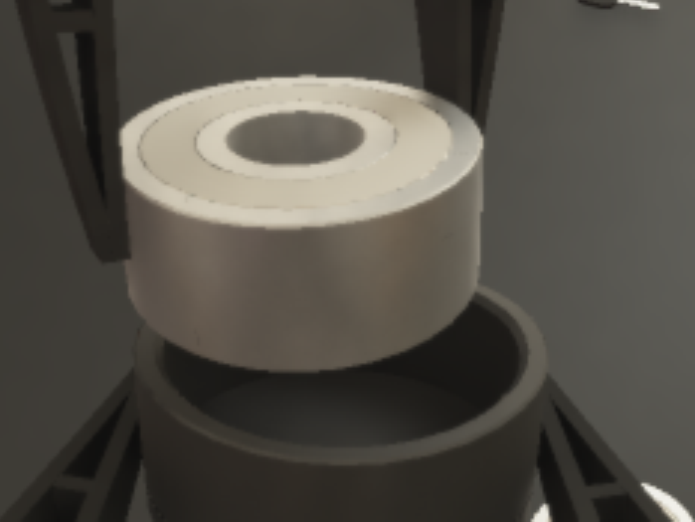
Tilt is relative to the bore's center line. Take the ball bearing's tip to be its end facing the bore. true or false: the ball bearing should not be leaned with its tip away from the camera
true
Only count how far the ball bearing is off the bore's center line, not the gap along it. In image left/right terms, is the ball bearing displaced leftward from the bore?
Yes
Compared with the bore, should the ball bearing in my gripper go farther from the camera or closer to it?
It should go closer to the camera.
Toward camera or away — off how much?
4.5 mm away from the camera.
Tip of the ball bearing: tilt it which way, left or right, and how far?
3° to the left
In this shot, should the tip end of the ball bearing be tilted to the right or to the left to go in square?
It should be tilted to the left.
